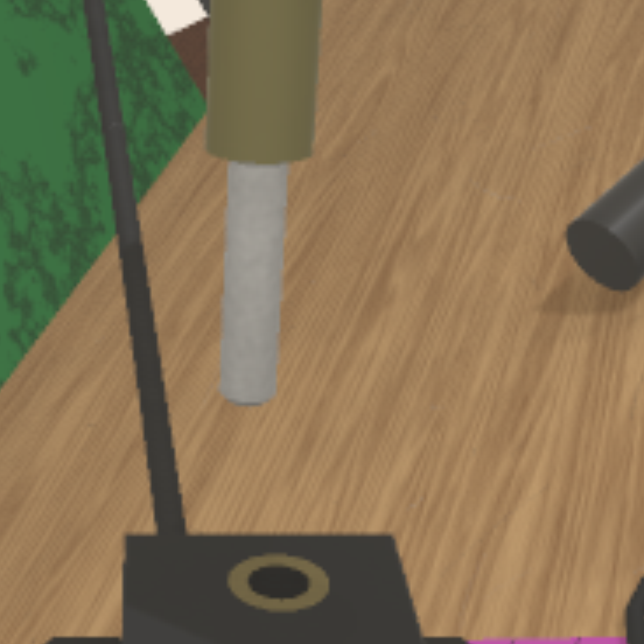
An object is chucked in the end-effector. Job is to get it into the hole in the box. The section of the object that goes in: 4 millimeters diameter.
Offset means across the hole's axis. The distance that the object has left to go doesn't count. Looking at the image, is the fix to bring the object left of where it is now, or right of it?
The fix is to bring it right.

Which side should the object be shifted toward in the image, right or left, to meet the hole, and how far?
Right, 2.7 mm

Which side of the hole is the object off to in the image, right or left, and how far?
Left, 2.7 mm

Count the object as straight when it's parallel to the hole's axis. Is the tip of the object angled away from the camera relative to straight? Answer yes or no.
no

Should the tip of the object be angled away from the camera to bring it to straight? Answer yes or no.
yes

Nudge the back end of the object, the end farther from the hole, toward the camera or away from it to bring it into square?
Toward the camera

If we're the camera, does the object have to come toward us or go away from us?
toward us
